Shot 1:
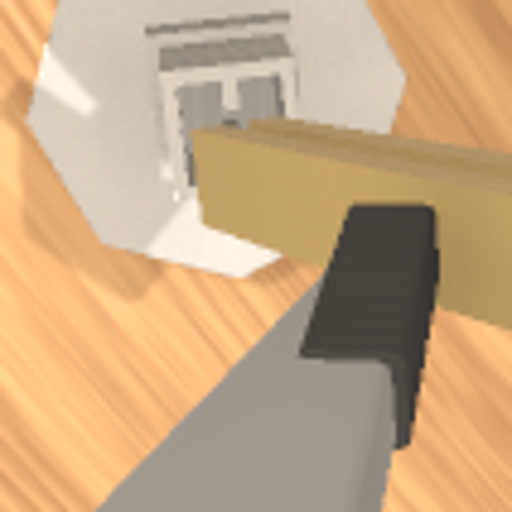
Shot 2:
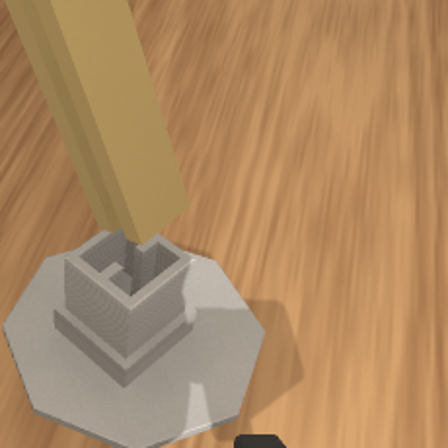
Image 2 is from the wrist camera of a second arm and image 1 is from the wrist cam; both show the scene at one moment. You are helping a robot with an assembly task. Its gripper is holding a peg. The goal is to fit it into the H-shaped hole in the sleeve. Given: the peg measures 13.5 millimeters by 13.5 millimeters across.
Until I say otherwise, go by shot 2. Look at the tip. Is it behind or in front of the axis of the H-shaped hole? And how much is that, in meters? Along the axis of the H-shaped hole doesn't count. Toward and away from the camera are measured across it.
0.002 m behind
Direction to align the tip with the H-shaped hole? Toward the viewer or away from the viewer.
toward
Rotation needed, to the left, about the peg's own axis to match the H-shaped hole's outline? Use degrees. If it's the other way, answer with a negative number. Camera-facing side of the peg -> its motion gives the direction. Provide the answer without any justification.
-3
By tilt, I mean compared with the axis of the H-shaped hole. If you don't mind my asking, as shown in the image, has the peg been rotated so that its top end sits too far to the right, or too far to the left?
Its top end sits 21° too far to the left.
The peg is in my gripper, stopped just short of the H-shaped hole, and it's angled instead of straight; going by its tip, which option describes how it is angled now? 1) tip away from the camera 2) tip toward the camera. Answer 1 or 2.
2
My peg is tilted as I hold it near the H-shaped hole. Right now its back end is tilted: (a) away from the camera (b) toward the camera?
a
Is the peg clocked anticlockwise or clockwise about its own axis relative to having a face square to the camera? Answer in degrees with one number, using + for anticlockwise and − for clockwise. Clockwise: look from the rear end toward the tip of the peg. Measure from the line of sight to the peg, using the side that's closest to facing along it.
32
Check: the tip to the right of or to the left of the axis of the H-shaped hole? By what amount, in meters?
0.002 m right
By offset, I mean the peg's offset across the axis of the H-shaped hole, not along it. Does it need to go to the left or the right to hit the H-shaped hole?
left
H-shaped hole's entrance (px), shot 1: (234,130)
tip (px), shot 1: (240,170)
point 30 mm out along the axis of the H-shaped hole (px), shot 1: (250,192)
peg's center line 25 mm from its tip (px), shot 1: (326,192)
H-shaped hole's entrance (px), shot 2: (129,257)
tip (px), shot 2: (143,217)
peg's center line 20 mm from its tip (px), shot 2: (112,131)
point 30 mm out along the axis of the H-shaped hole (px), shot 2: (139,144)
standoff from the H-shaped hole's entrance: 0.010 m
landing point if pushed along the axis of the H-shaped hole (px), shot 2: (140,250)
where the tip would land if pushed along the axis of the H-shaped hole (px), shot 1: (235,150)
